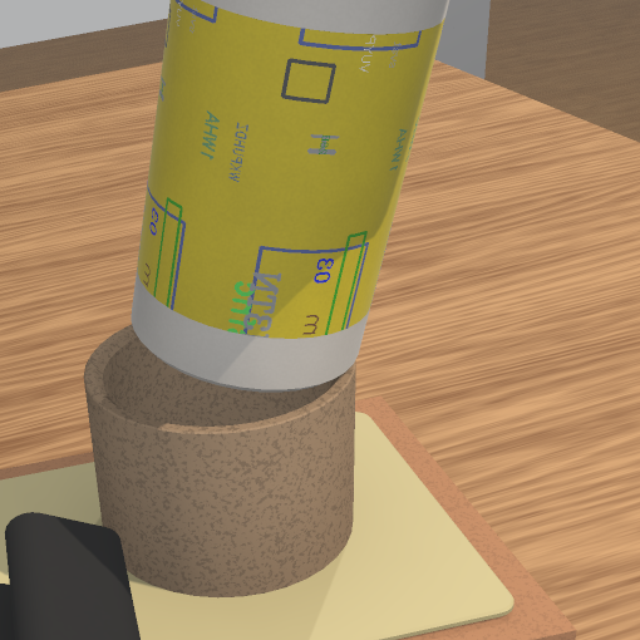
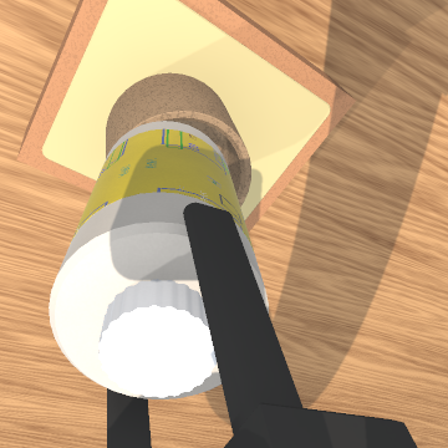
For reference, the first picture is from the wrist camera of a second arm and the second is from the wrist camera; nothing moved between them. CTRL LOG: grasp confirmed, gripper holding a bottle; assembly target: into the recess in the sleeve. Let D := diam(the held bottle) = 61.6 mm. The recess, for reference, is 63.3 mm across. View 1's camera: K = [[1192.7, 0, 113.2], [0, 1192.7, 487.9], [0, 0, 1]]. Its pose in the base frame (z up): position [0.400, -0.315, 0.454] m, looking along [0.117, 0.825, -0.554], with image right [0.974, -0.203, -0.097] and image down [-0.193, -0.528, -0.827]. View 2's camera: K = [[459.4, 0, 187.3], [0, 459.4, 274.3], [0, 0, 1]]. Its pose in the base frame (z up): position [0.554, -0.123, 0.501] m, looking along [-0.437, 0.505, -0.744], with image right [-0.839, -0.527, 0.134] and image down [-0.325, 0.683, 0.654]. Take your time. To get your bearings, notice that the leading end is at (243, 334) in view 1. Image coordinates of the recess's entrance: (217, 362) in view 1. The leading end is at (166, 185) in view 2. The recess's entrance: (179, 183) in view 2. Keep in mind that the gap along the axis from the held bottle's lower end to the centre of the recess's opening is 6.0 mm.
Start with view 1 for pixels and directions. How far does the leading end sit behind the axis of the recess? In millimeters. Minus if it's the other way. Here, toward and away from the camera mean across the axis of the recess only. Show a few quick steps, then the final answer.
View 1: leading end at (243, 334), recess at (217, 362)
View 2: leading end at (166, 185), recess at (179, 183)
Let g be the gap along the axis, d the offset away from view 1's camera, and s the offset to the right in view 1
s ≈ 7.2 mm
In view 1 it looks 6.9 mm out along the axis: 0.88 g + 0.47 d - 0.01 s = 6.9
In view 2 it looks -6.7 mm across the axis (right is positive): -0.85 d - 0.52 s = -6.7
Solving: g = 6.1 mm, d = 3.5 mm
Answer: 3.5
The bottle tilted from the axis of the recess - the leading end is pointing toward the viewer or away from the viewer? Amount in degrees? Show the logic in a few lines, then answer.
If it were straight, the bottle would be seen about 63° from end-on
It's seen about 62° from end-on
Its back end leans 63 - 62 = 1° toward the viewer, so its leading end points away from the viewer
Answer: 1° away
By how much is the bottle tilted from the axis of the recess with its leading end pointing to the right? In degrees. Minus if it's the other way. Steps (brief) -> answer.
Leading end at (243, 334)
50 mm back along its center line: (277, 156)
If it were straight, that would be at (236, 152)
The difference has a component of 41.2 px to the right
At about 4.11 px/mm, that's 41.2 / 4.11 = 10.0 mm
Its back end leans asin(10.0 / 50) = 12° that way, so its leading end points to the left
Answer: -12
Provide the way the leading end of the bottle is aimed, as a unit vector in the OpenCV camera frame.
[-0.10, 0.80, 0.59]
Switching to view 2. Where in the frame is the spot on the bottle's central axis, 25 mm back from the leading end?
(165, 205)
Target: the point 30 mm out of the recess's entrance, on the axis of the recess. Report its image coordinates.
(188, 217)
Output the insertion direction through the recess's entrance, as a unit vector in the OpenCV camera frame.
[-0.13, -0.65, 0.74]
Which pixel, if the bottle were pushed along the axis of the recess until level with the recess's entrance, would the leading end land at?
(164, 179)
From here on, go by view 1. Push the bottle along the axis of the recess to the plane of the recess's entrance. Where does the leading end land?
(244, 354)
